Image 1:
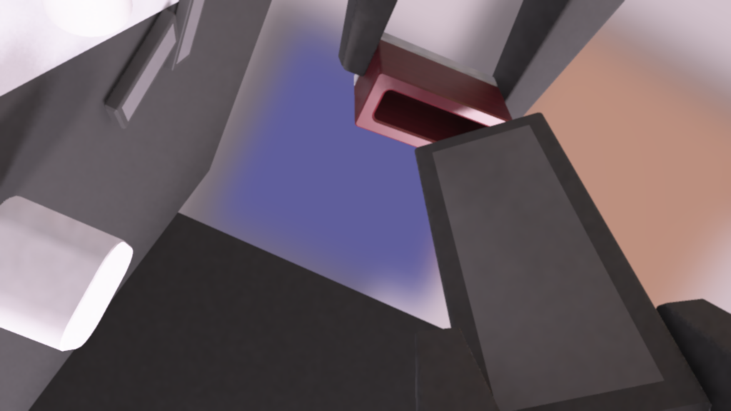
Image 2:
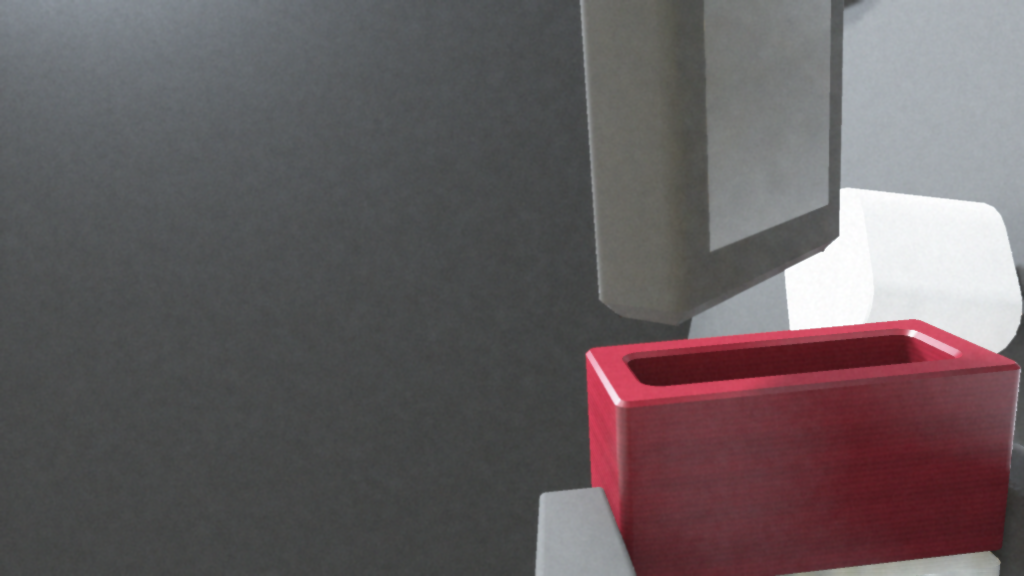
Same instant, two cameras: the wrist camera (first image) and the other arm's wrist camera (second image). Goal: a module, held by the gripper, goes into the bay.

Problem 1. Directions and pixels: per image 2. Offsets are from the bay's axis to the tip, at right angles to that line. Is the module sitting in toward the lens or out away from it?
in
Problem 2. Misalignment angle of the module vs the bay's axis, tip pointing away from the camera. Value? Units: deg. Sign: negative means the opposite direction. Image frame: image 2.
1
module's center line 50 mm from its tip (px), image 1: (547, 323)
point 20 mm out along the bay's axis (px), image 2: (791, 141)
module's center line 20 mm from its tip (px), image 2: (728, 34)
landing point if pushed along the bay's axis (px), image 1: (471, 119)
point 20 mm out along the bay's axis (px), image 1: (447, 175)
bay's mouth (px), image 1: (435, 125)
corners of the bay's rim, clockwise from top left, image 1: (386, 88), (497, 130), (479, 157), (371, 119)
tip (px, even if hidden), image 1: (478, 140)
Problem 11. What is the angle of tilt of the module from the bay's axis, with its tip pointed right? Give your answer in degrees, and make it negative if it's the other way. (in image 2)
1
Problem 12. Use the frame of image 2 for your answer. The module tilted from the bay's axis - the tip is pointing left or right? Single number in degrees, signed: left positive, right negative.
-1
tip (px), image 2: (733, 280)
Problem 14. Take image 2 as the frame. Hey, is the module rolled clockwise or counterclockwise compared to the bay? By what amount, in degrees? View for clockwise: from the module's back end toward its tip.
counterclockwise, 41°
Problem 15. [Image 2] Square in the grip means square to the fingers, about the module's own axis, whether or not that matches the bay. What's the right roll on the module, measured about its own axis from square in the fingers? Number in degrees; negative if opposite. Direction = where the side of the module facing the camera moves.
16
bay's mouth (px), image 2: (786, 355)
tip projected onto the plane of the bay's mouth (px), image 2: (732, 379)
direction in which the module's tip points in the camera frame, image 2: [0.09, 0.97, 0.24]
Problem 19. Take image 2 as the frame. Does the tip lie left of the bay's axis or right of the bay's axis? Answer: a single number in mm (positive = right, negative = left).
-4.7
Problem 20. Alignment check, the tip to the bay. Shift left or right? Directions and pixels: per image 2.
right
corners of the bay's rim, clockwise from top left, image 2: (623, 355), (907, 328), (964, 355), (646, 385)
